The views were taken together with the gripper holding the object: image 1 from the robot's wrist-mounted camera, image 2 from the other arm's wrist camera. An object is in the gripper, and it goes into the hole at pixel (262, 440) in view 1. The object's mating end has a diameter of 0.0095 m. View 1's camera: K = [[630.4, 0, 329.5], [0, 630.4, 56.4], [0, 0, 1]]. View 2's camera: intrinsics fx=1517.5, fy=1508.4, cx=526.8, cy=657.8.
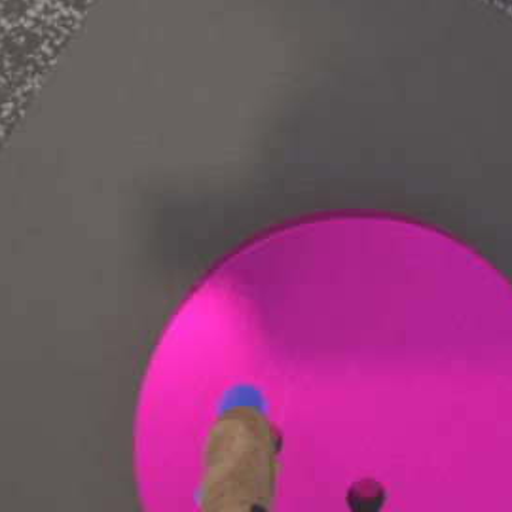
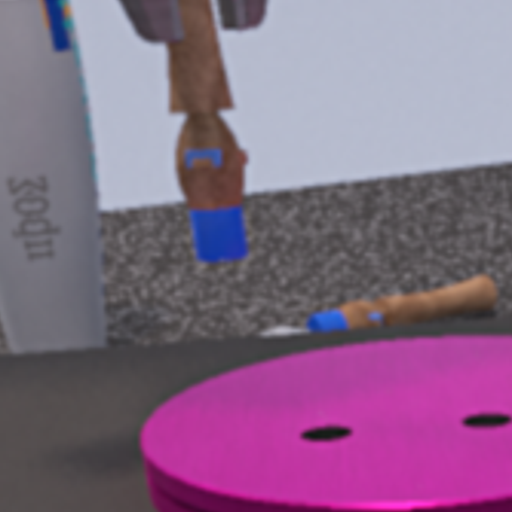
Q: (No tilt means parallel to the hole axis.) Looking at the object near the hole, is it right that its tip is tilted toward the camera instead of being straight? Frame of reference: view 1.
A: No
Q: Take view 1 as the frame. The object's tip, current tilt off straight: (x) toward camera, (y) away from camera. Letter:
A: y
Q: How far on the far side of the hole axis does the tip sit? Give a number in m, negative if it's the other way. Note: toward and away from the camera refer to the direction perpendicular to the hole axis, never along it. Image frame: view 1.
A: -0.025
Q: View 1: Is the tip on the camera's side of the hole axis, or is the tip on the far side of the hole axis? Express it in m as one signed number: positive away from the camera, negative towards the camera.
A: -0.025
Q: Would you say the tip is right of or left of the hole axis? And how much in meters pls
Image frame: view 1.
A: left, 0.005 m
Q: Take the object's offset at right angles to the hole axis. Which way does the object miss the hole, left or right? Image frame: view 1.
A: left
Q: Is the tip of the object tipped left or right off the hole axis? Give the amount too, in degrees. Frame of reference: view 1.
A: left, 1 degree
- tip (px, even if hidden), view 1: (241, 407)
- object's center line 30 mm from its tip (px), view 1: (237, 501)
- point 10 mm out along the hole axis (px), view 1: (262, 467)
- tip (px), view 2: (222, 258)
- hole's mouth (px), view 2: (326, 433)
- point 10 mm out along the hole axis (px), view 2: (321, 381)
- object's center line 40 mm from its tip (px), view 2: (190, 28)
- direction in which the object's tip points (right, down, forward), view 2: [0.07, 0.93, 0.37]
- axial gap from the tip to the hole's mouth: 0.030 m
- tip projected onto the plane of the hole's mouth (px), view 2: (242, 410)
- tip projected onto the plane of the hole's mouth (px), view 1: (247, 340)
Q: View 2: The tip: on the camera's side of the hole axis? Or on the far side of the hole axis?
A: far side
